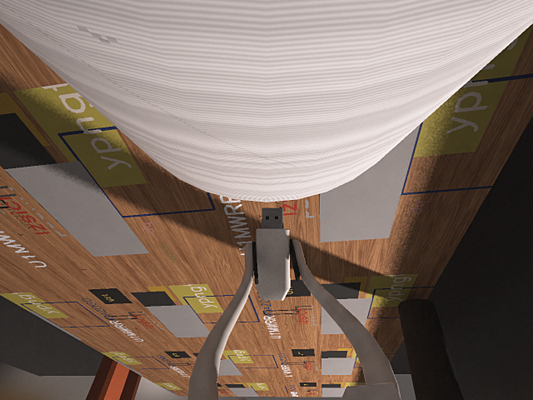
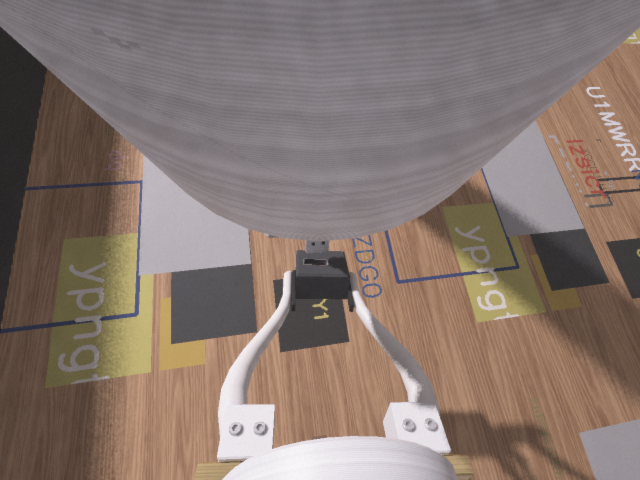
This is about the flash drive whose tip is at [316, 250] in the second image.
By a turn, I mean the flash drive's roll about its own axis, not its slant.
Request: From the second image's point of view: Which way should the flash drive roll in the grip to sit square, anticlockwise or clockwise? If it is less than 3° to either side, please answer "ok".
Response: Clockwise
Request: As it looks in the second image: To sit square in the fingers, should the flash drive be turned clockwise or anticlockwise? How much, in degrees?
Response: Clockwise, 15°
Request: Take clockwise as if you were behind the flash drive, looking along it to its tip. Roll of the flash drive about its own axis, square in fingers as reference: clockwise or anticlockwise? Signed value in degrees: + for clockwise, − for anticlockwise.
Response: -15
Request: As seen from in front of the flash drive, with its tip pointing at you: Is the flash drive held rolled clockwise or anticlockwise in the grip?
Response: Clockwise
